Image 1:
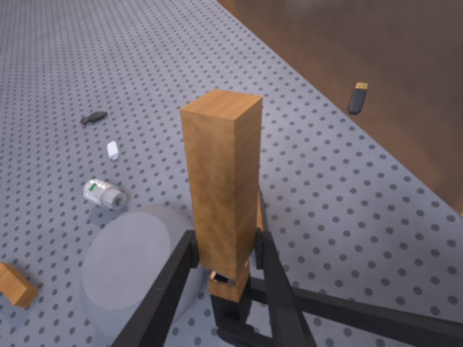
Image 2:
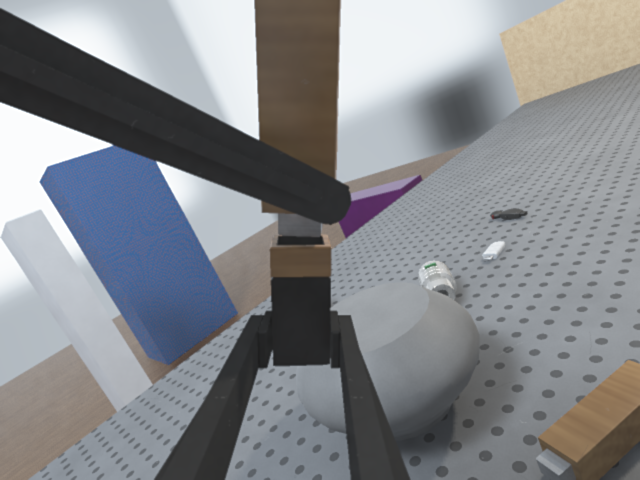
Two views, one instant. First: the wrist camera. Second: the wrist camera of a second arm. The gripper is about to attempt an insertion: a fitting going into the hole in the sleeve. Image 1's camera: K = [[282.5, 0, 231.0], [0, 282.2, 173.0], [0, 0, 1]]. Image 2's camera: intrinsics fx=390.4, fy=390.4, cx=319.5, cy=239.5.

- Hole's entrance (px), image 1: [229, 269]
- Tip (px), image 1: [228, 265]
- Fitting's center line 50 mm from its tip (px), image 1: [225, 163]
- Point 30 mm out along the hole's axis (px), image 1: [222, 216]
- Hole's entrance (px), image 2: [300, 240]
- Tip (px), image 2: [301, 231]
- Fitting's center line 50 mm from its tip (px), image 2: [300, 24]
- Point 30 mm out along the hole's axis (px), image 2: [299, 125]
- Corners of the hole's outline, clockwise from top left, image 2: [277, 236], [322, 235], [324, 245], [276, 245]
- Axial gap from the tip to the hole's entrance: 2.4 mm
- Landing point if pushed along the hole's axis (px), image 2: [301, 240]
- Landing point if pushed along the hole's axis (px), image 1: [229, 269]
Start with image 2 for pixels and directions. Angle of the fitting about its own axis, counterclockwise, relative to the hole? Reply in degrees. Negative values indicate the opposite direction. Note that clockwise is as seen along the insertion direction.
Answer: -7.2
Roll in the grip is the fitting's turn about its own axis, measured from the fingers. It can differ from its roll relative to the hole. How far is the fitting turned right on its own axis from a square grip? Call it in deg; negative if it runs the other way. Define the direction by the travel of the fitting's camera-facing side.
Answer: -25.7
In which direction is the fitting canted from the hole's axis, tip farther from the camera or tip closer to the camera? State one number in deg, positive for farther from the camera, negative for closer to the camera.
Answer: 3.3
